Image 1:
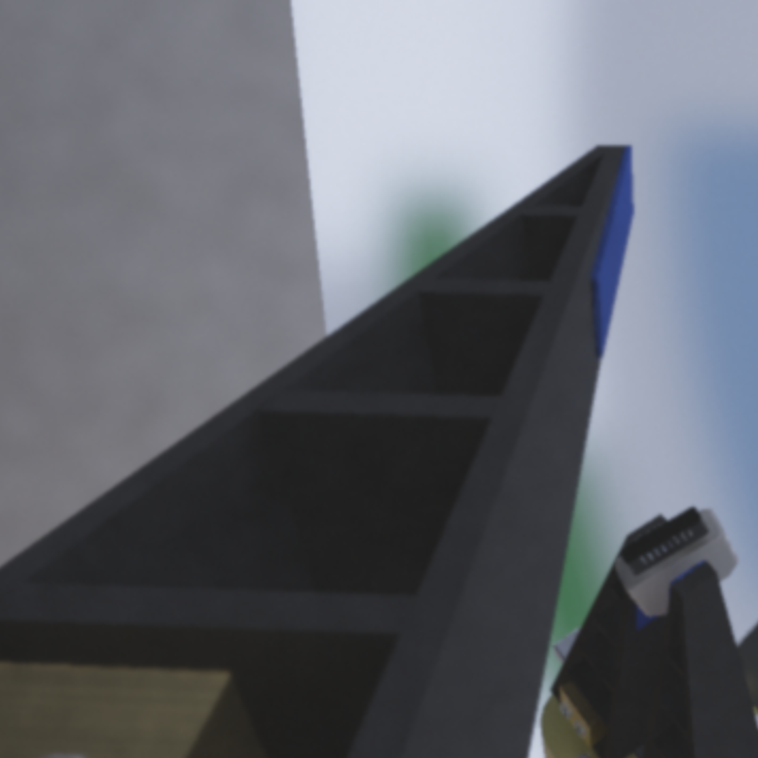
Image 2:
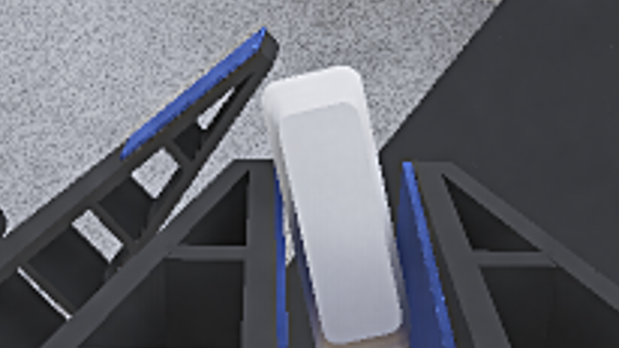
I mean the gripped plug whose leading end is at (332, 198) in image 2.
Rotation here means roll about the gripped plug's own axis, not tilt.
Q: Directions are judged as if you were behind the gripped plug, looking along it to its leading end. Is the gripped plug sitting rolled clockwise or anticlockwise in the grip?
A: Anticlockwise

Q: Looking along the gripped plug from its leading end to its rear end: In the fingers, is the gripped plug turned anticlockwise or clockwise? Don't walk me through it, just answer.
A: Clockwise

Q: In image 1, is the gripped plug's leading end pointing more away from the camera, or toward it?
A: Toward

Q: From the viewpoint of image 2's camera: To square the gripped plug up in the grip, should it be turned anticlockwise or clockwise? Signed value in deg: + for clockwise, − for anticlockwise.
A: +14
